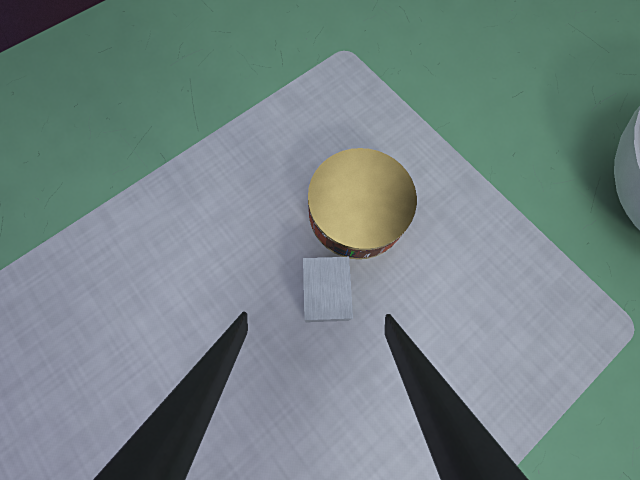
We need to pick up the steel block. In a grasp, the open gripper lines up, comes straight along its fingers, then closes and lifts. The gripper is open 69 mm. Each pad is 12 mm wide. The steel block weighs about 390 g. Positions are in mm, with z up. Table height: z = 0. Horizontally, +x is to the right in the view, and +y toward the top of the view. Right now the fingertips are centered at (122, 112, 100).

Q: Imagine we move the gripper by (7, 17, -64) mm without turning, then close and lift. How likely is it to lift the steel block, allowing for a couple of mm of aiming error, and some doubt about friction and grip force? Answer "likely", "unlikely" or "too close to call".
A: too close to call

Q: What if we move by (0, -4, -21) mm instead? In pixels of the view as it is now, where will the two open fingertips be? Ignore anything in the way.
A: (254, 331) and (377, 332)

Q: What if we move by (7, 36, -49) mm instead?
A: (276, 270) and (378, 272)

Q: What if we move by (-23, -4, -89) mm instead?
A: (239, 332) and (330, 334)

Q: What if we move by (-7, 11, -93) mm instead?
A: (263, 313) and (351, 314)
